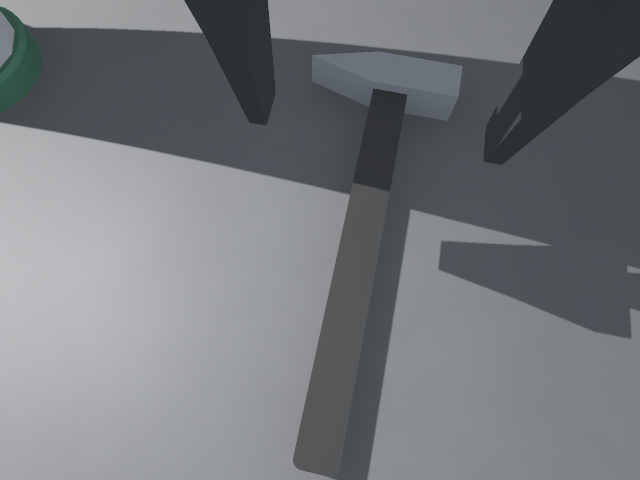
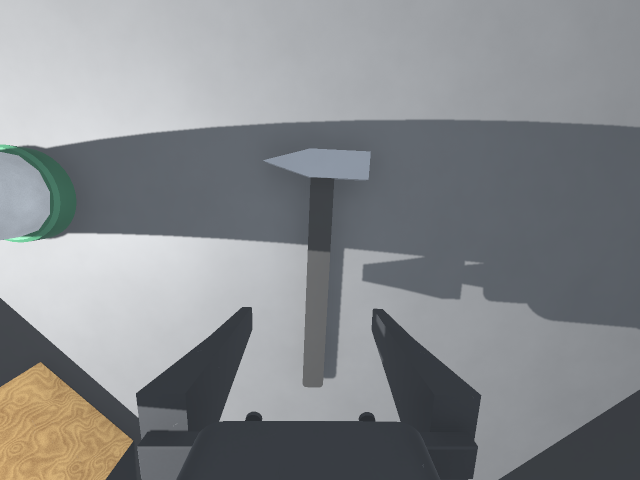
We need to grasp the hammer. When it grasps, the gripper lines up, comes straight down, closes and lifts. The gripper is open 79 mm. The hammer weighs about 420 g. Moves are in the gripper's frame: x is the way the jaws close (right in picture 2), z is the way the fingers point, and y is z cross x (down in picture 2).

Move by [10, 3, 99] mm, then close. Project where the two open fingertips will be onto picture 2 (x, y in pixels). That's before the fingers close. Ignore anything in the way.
[284, 274] and [360, 275]

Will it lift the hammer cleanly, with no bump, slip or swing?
No.
